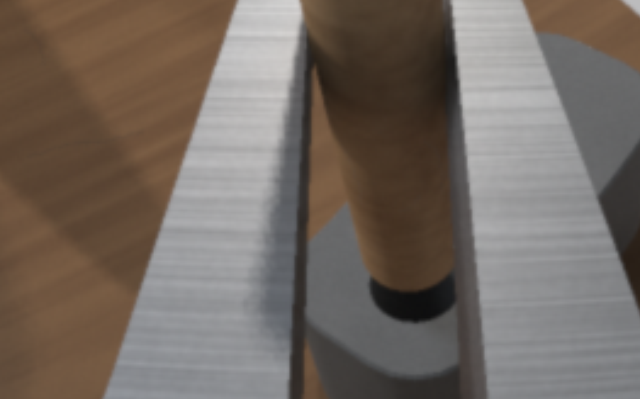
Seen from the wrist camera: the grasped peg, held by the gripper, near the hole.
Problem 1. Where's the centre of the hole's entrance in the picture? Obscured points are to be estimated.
(415, 282)

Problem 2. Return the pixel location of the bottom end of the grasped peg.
(409, 246)

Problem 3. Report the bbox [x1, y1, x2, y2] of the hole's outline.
[369, 243, 463, 323]

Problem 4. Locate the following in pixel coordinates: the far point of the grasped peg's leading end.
(403, 203)

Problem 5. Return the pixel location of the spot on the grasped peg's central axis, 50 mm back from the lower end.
(380, 54)

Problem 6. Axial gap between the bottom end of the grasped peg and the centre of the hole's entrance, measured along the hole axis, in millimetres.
16.8 mm

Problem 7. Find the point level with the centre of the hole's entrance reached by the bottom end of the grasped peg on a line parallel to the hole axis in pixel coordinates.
(417, 300)

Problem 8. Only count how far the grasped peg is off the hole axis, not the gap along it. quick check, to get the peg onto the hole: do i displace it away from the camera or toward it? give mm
away from the camera, 3.4 mm

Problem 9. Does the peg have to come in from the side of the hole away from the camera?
No

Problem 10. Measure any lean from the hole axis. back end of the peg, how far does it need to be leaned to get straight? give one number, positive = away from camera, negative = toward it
+6.7°

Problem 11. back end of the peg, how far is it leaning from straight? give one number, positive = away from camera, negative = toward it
-6.7°
